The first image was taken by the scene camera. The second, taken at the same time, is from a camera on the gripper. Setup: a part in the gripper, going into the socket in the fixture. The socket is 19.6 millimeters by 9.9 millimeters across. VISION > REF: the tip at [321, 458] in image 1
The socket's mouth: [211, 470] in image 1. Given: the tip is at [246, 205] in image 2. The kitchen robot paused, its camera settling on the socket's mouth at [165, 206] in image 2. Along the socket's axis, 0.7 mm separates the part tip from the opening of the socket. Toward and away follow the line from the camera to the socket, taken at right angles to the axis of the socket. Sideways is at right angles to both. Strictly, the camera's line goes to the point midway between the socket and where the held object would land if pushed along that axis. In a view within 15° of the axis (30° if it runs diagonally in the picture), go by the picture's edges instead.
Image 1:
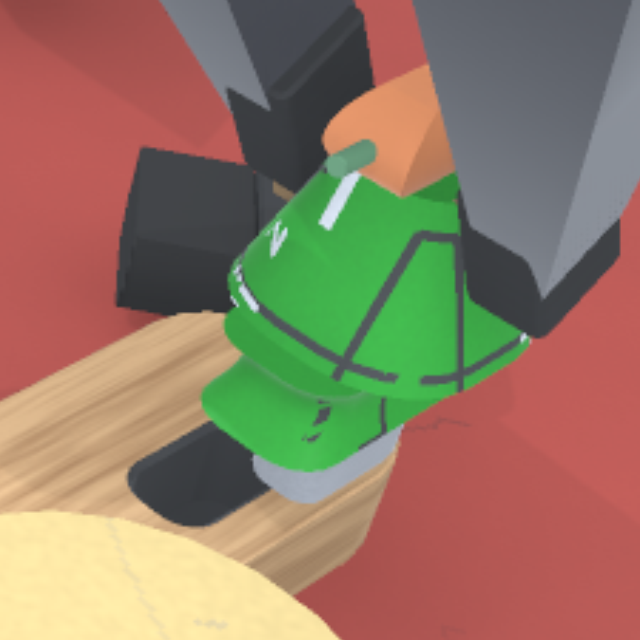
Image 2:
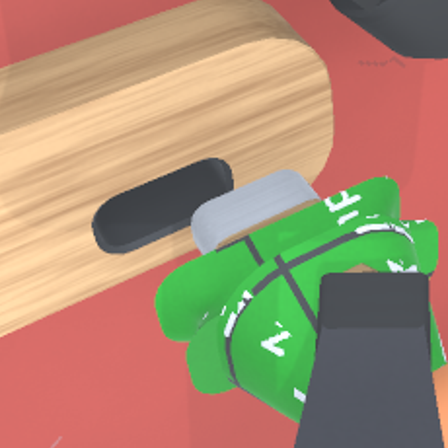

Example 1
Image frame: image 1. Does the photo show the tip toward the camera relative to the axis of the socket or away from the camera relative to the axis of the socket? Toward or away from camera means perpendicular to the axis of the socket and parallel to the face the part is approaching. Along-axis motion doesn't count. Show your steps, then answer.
Image 1: tip at [321, 458], socket at [211, 470]
Image 2: tip at [246, 205], socket at [165, 206]
Let g be the gap along the axis, d the offset away from image 1's camera, and s the offset to the right in image 1
s ≈ 10.8 mm
In image 1 it looks 5.3 mm out along the axis: 0.77 g + 0.64 d - 0.02 s = 5.3
In image 2 it looks 10.1 mm across the axis (right is positive): 0.97 d + 0.23 s = 10.1
Solving: g = 0.6 mm, d = 7.9 mm
Final answer: Away
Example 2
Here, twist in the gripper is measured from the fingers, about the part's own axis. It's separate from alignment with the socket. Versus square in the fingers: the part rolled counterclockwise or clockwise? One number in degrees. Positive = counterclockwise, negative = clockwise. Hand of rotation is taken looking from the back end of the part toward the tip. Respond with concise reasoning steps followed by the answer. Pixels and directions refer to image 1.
Across its tip, its midline runs from [291, 437] to [352, 480]
Square in the fingers, that would run from [291, 437] to [352, 480]
So it's rolled about 0°
Final answer: 0
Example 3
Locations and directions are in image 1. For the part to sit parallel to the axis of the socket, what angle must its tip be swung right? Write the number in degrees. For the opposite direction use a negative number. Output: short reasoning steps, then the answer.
Tip at [321, 458]
30 mm back along its center line: [398, 249]
If it were straight, that would be at [398, 249]
The difference has a component of 0.0 px right
At about 10.19 px/mm, that's 0.0 / 10.19 = 0.0 mm
Its back end leans asin(0.0 / 30) = 0° that way
Final answer: 0
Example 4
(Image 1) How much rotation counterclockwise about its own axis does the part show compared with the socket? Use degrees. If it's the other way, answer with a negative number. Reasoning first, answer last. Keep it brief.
Across its tip, its midline runs from [291, 437] to [352, 480]
Matched to the socket, that would run from [291, 437] to [352, 480]
So it's rolled about 0°
Final answer: 0
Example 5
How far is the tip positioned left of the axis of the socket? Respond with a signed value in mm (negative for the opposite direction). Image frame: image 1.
-10.8
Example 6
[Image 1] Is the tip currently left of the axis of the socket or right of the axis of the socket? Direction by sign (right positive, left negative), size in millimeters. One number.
10.8
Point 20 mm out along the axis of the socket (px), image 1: [255, 334]
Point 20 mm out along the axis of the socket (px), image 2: [226, 298]
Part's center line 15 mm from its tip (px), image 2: [293, 269]
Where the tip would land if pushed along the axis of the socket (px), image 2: [244, 203]
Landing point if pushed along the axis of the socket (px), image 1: [320, 462]
